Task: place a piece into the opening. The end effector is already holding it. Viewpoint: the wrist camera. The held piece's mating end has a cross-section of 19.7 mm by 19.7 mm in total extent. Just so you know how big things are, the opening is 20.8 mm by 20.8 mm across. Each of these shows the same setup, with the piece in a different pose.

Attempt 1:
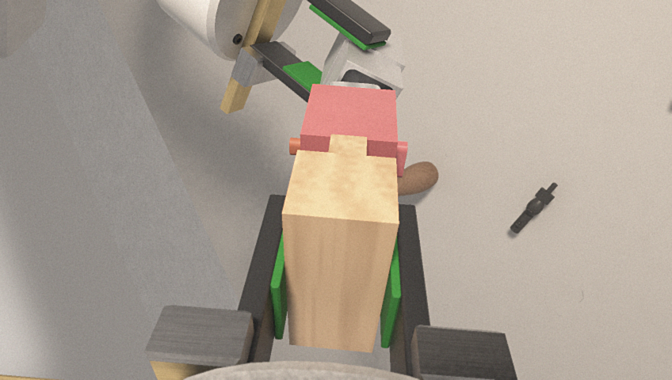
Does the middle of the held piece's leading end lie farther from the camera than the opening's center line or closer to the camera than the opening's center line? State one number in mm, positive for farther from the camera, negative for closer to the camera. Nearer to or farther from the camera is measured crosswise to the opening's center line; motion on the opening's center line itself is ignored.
-1.4
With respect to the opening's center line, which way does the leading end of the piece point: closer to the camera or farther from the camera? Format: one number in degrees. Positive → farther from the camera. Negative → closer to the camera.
-3
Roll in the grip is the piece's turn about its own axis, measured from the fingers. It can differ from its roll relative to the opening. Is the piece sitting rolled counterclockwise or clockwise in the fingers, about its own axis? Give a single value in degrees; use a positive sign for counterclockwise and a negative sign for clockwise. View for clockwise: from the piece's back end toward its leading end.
0
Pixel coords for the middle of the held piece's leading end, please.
(353,99)

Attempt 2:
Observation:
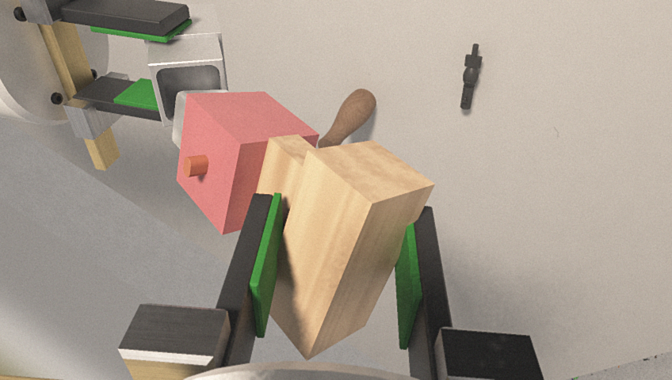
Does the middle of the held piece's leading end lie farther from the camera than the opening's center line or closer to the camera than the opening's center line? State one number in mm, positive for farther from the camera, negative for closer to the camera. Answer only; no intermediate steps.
3.2
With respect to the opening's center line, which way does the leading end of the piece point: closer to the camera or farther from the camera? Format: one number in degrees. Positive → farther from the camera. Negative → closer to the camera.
-1
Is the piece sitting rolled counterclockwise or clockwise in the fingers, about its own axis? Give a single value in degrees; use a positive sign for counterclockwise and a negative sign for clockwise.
-19
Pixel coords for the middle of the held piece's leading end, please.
(194,109)

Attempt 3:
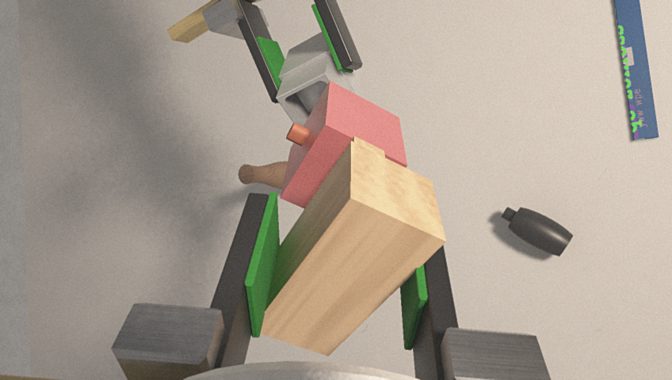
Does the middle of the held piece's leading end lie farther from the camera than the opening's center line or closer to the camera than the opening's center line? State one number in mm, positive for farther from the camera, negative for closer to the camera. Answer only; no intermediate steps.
-8.7
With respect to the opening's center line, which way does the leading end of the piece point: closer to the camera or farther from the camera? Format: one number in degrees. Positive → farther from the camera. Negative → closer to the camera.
1
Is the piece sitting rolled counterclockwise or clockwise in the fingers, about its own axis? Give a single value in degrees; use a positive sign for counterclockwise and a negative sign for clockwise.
-26
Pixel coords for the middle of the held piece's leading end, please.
(344,108)

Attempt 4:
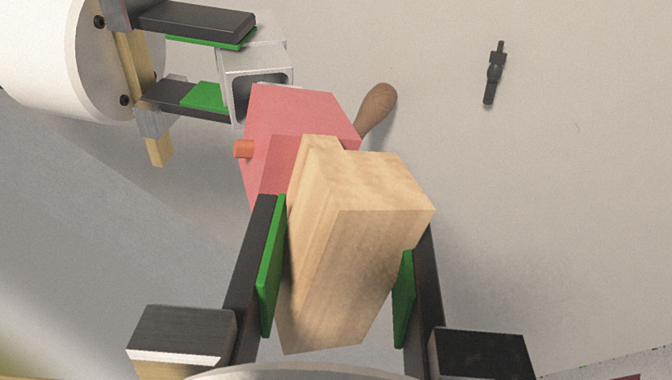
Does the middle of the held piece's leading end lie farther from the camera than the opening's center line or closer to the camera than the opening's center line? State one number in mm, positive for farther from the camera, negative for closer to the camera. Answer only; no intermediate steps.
1.6
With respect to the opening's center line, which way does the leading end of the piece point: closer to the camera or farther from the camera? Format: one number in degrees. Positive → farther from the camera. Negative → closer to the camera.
1
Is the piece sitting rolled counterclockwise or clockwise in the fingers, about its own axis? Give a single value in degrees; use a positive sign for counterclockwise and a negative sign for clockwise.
-14
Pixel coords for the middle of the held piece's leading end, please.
(273,100)
